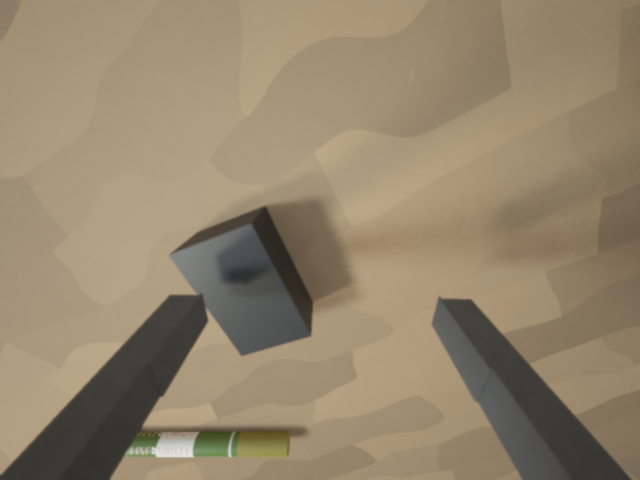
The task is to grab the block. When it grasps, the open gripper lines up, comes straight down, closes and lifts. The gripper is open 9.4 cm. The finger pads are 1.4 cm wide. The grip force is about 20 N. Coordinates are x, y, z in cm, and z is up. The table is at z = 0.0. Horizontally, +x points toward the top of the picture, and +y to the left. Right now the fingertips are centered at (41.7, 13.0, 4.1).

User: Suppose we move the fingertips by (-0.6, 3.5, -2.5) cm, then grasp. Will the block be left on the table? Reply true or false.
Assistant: false
